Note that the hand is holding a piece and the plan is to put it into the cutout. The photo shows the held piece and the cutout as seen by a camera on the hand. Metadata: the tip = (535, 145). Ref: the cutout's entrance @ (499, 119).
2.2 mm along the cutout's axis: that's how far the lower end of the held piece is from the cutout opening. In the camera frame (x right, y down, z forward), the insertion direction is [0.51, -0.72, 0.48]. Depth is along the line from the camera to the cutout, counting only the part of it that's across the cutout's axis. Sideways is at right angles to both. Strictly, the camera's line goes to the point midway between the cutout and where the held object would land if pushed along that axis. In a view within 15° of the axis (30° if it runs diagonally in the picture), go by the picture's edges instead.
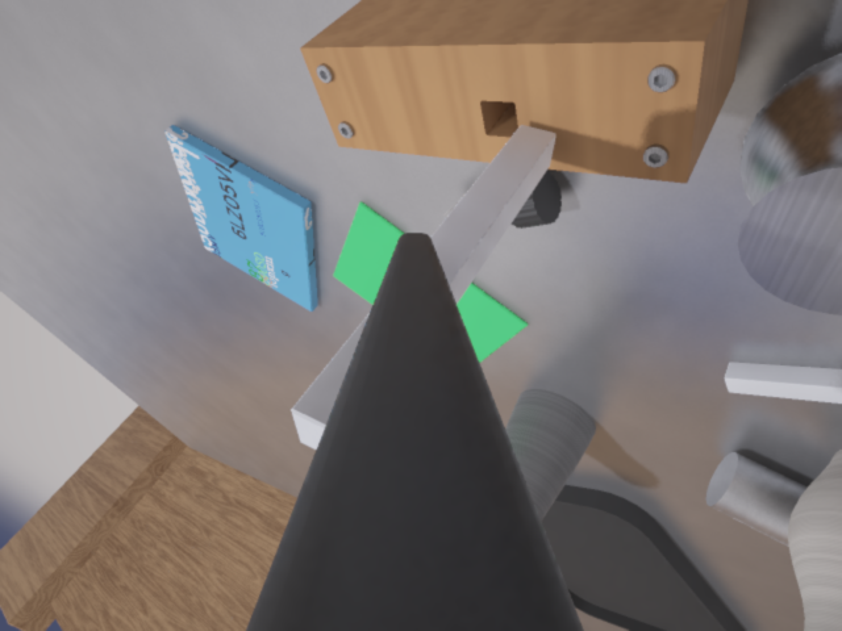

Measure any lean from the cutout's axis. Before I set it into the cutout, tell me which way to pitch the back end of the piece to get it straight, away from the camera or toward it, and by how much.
Away from the camera by 8°
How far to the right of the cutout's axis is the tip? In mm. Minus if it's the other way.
+8.7
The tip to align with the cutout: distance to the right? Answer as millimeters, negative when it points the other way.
-8.7
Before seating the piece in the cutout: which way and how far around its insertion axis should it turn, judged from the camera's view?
counterclockwise 13°
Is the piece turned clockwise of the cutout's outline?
Yes.
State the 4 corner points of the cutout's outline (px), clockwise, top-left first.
(479, 100), (515, 102), (519, 138), (485, 135)
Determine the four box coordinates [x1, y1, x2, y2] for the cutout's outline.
[479, 100, 519, 138]
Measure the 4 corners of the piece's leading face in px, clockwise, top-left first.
(521, 123), (557, 132), (550, 166), (515, 157)
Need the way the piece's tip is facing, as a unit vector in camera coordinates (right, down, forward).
[0.47, -0.65, 0.59]
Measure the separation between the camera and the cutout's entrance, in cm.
11.8 cm
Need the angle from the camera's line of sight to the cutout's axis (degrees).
40°
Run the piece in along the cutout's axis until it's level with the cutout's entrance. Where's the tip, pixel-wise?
(540, 139)
